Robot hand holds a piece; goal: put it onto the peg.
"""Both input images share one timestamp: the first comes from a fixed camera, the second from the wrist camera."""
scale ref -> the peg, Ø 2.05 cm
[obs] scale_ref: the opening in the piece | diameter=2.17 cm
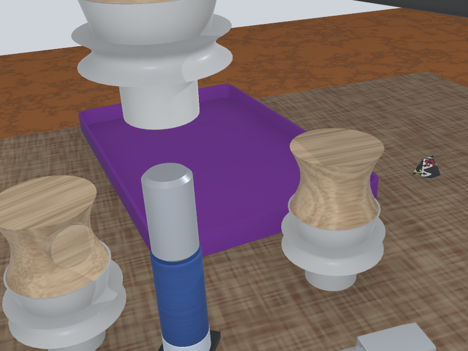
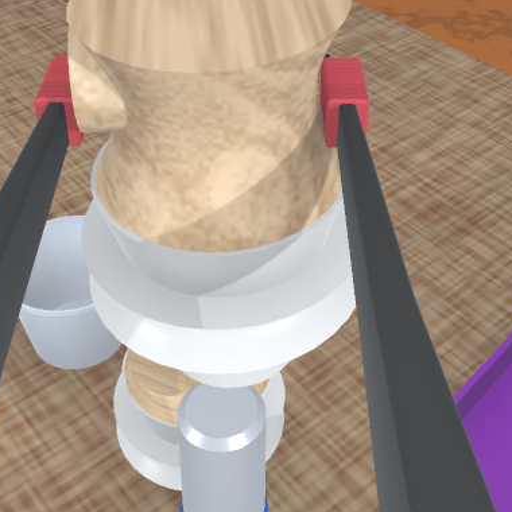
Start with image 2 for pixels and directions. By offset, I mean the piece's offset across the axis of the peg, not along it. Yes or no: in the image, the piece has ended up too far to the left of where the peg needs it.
No
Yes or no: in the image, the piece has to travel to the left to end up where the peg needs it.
Yes
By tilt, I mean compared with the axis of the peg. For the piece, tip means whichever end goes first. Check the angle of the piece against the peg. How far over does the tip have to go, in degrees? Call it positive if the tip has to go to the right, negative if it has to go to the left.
-2.2°
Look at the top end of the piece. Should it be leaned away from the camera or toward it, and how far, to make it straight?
Away from the camera, 1.8 degrees
